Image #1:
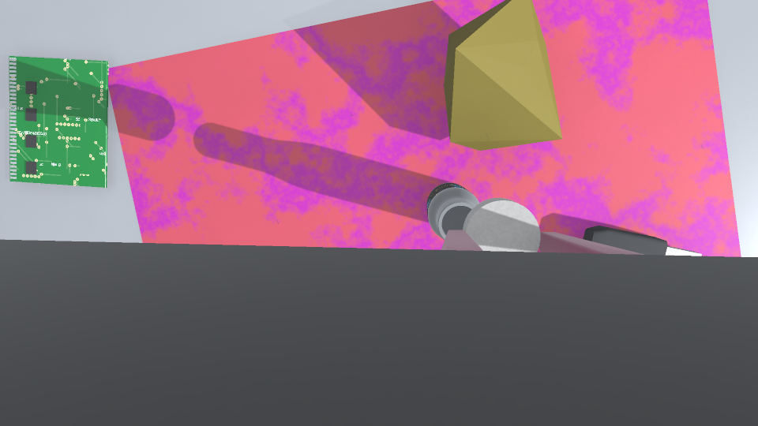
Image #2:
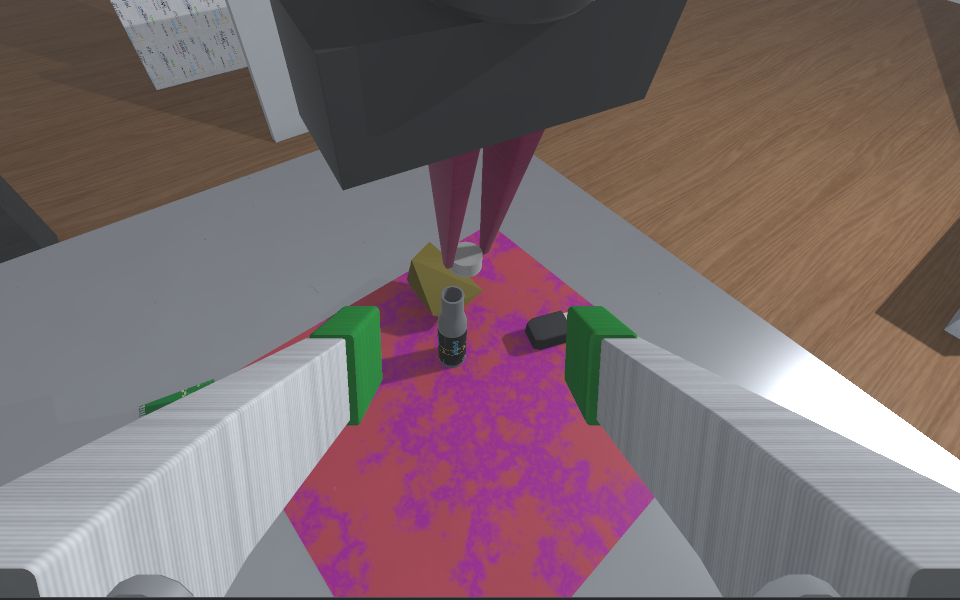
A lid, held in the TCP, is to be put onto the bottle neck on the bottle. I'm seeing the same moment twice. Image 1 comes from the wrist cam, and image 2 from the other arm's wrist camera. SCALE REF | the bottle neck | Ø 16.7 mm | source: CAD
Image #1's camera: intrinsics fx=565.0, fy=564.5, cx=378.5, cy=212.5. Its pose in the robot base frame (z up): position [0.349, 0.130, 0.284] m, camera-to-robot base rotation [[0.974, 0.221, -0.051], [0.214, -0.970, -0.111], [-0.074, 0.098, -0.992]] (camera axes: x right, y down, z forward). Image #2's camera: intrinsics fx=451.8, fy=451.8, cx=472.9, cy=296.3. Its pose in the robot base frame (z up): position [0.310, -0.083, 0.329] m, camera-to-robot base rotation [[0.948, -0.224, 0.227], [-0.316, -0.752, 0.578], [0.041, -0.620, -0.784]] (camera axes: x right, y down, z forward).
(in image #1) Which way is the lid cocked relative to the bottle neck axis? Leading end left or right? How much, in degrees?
0.0 degrees

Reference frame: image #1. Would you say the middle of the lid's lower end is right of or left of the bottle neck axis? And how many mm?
Right, 10.0 mm

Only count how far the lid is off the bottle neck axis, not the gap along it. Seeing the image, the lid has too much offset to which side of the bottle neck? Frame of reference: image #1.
The right
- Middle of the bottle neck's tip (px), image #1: [460, 224]
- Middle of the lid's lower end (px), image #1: [497, 232]
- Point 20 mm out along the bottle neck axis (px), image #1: [464, 231]
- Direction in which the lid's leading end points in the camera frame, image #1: [0.07, -0.10, 0.99]
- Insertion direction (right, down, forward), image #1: [0.07, -0.10, 0.99]
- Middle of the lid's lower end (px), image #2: [465, 265]
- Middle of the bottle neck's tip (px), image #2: [452, 294]
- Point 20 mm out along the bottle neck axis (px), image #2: [452, 276]
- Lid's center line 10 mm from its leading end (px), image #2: [465, 255]
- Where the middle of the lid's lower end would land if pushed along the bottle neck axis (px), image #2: [464, 288]
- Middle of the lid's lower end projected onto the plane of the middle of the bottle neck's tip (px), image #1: [488, 223]

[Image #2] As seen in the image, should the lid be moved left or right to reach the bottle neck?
Left

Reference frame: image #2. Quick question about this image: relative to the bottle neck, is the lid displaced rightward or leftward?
It's displaced rightward.
